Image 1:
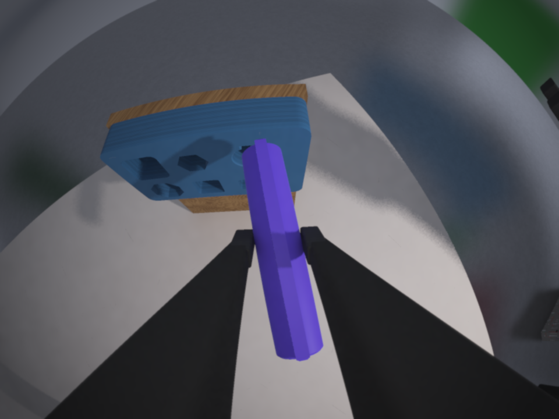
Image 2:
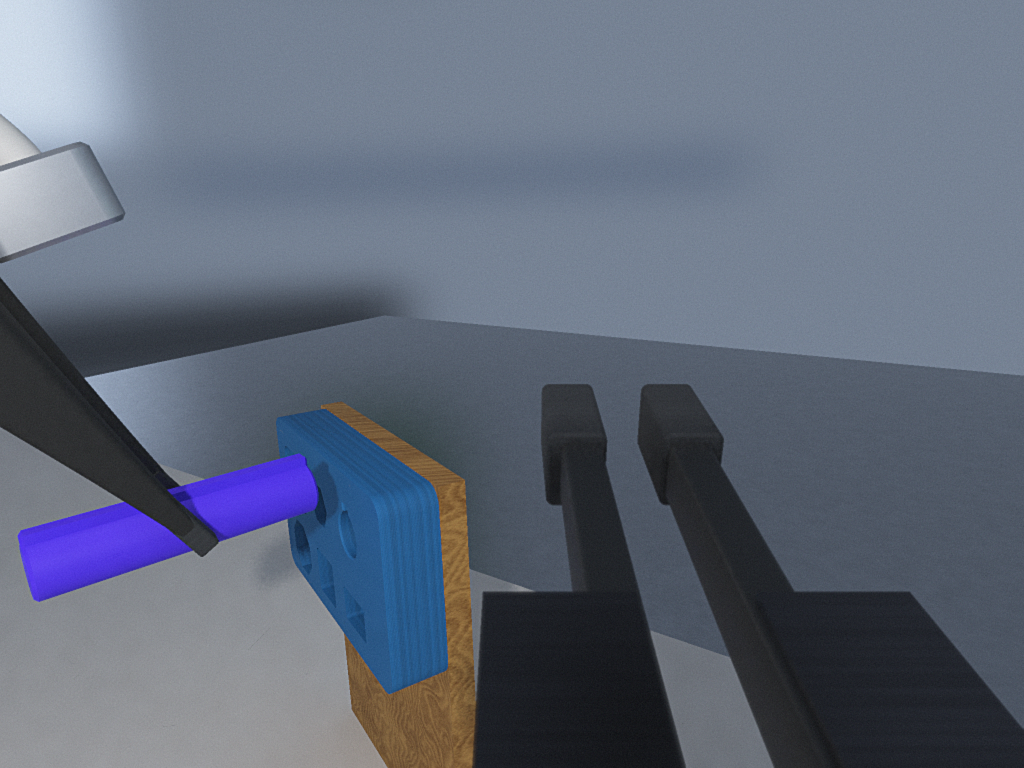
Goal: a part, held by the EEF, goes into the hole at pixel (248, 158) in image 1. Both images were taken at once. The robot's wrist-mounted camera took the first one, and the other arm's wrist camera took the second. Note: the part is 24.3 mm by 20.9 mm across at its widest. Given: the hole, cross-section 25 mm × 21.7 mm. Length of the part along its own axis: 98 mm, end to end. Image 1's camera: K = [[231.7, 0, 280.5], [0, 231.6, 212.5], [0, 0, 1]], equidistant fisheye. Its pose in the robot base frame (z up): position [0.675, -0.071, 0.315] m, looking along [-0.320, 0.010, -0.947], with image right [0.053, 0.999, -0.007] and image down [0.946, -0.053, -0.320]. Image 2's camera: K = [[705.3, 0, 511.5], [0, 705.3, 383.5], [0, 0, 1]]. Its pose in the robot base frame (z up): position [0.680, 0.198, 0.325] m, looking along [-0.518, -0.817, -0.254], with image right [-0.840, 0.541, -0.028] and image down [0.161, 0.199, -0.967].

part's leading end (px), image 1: (261, 153)
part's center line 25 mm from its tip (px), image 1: (269, 196)
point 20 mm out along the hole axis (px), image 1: (248, 184)
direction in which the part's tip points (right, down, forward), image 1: [-0.19, -0.93, 0.30]
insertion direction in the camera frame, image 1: [-0.05, -0.95, 0.32]
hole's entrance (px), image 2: (347, 534)
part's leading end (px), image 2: (308, 485)
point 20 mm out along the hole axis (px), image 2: (303, 547)
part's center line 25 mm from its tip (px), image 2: (248, 504)
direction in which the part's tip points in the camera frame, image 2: [0.76, -0.20, 0.62]
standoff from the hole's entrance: 18 mm
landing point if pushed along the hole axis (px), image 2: (349, 475)
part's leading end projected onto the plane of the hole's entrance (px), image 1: (261, 127)
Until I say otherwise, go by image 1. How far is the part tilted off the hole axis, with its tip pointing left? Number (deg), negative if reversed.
8.0
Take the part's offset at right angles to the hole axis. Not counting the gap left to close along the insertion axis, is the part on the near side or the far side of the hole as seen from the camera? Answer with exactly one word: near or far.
near
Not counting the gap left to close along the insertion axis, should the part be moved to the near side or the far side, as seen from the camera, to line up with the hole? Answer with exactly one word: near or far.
far
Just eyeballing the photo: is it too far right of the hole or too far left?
It's too far right.
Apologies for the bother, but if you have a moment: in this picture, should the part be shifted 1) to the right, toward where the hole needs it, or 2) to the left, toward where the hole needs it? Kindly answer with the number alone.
2
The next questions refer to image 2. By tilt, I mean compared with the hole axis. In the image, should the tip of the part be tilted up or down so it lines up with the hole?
down
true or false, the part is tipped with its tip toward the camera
false
